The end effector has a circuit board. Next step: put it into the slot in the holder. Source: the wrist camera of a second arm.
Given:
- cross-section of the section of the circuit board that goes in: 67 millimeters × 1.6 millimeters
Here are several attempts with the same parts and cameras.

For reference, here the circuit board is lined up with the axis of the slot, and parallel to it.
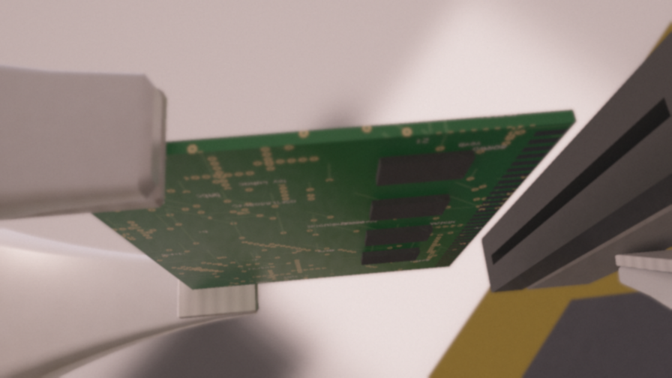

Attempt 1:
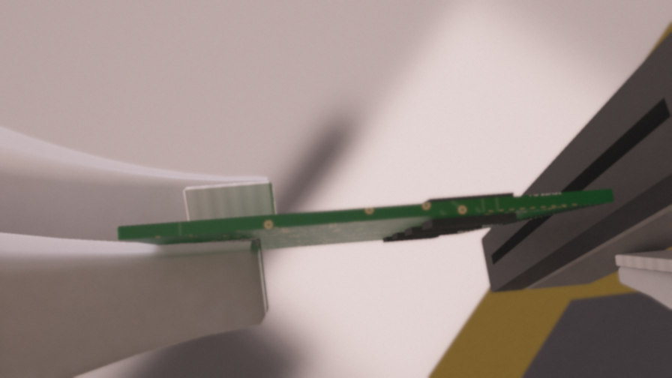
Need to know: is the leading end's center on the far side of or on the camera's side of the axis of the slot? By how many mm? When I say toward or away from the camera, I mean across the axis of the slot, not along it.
far side, 8 mm
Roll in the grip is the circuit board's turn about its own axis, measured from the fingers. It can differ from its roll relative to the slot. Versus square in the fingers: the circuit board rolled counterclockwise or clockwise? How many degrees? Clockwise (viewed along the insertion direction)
counterclockwise, 25°
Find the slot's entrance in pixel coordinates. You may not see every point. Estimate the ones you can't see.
[548, 211]
